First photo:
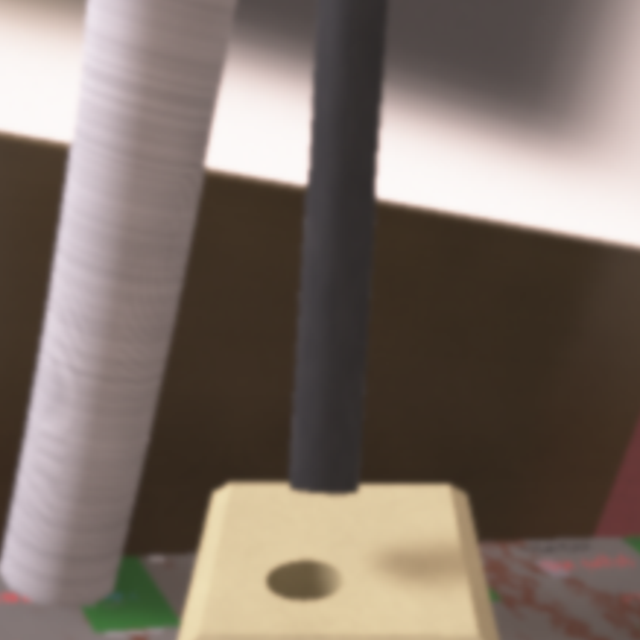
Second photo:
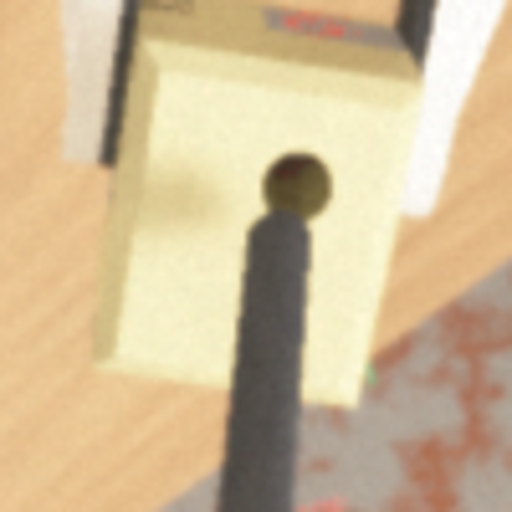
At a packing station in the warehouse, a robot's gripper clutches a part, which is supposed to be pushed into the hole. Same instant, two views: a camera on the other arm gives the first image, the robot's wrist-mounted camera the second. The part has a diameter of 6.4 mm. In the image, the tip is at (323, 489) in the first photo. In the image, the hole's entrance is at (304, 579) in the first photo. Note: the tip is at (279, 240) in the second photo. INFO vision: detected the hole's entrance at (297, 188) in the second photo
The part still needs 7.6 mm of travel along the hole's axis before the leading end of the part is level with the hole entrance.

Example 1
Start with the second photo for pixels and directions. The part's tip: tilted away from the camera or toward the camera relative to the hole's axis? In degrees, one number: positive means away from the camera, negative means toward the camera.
-16

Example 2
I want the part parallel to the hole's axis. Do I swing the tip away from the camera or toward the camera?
away

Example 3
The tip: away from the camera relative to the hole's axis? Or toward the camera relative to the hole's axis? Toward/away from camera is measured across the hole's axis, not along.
away

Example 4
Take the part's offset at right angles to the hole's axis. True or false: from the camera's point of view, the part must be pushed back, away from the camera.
False

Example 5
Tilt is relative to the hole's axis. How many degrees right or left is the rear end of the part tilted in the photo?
11° left.

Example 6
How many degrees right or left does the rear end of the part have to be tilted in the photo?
11° right.

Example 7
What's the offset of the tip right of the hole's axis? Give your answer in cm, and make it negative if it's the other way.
-0.29

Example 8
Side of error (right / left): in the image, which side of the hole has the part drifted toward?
Left
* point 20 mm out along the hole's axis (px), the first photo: (303, 375)
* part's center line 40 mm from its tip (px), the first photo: (349, 53)
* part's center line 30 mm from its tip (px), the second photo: (260, 446)
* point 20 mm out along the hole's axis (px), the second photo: (313, 248)
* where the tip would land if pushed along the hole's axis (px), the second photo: (273, 217)
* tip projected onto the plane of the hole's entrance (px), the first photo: (323, 562)

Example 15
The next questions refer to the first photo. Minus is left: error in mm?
1.8 mm

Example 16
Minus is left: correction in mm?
-1.8 mm

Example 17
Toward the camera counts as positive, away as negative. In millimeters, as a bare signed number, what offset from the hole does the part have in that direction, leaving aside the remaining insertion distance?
-3.1

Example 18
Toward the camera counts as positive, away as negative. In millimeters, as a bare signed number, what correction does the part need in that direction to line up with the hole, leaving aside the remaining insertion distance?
3.1
